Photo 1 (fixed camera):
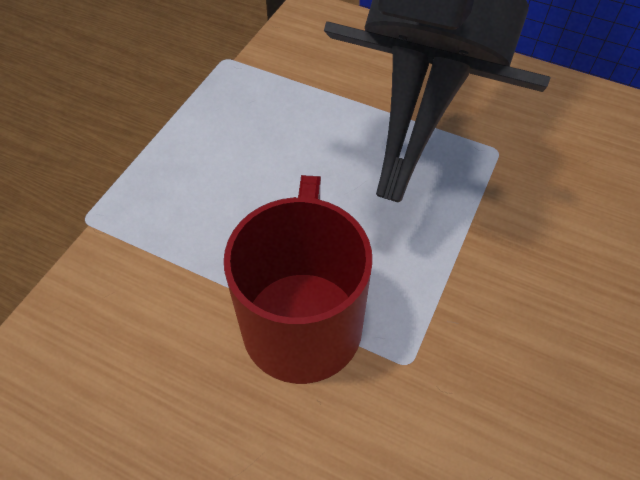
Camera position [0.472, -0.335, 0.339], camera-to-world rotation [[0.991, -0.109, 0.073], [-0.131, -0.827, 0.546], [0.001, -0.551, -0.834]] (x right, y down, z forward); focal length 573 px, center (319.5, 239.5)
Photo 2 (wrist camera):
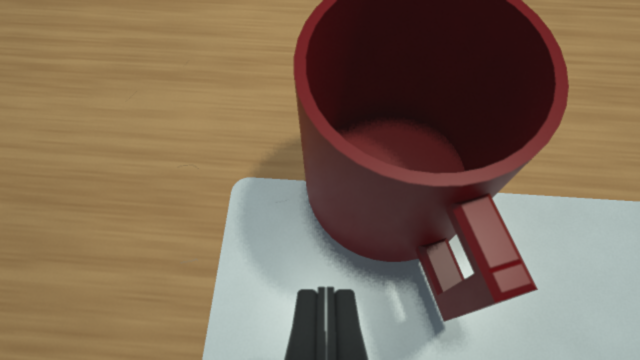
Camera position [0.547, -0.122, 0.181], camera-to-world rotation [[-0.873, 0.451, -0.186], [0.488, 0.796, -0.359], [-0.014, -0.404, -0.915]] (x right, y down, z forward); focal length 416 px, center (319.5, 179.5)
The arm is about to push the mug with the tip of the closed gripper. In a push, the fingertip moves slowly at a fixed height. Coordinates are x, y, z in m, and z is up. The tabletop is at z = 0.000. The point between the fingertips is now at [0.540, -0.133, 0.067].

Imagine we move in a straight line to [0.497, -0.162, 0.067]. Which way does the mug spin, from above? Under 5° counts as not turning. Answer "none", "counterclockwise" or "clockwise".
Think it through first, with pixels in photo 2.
The push goes from [326, 309] to [403, 152].
In photo 2, it goes mostly up.
The center of mass is at [406, 156]. Projected to the push's height, it's at [423, 112].
The push's line passes through the center of mass.
Pushing up, through the center of mass, slides it with almost no turn.
Answer: none

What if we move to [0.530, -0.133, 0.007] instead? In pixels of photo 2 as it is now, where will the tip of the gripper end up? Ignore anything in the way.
[348, 314]
